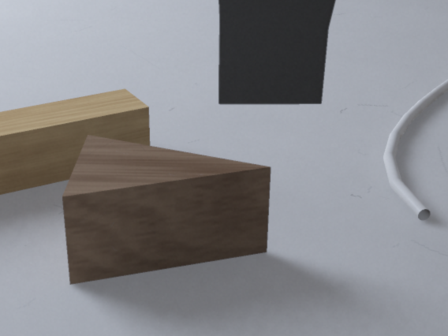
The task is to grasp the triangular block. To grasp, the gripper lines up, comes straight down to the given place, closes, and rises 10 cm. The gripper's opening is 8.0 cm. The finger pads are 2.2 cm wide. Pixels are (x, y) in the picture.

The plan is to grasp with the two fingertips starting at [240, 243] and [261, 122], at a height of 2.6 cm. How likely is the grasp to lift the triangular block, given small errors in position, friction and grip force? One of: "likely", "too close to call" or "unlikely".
likely
